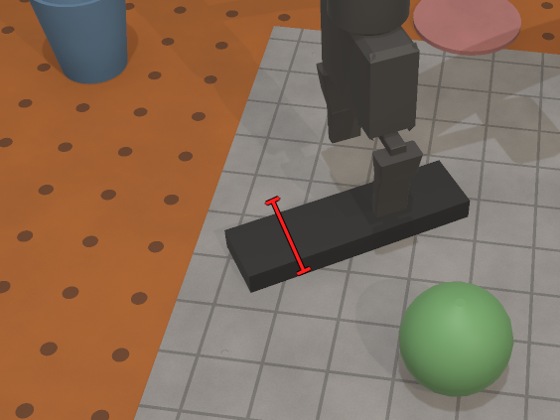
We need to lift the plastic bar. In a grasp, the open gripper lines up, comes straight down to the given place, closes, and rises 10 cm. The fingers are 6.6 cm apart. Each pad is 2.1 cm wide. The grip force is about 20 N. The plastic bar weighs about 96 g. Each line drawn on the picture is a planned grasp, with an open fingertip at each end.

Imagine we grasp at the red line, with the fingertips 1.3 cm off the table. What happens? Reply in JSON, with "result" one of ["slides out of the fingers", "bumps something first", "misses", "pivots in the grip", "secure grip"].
{"result": "secure grip"}
